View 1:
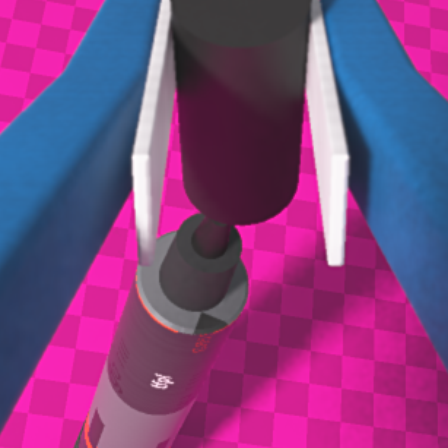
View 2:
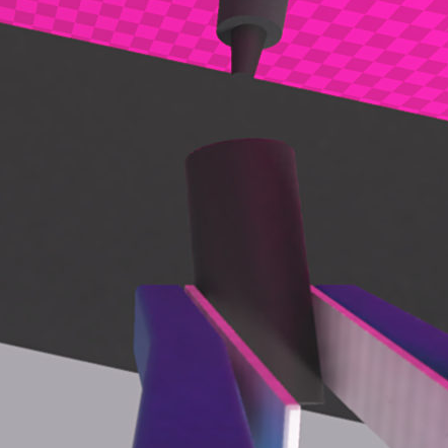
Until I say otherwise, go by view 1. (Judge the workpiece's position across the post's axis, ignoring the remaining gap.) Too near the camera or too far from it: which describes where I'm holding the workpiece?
Too near the camera.

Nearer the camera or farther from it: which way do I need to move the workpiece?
Farther from it.

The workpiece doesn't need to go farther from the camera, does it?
Yes, it does.

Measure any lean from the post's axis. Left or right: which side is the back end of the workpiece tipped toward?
Left
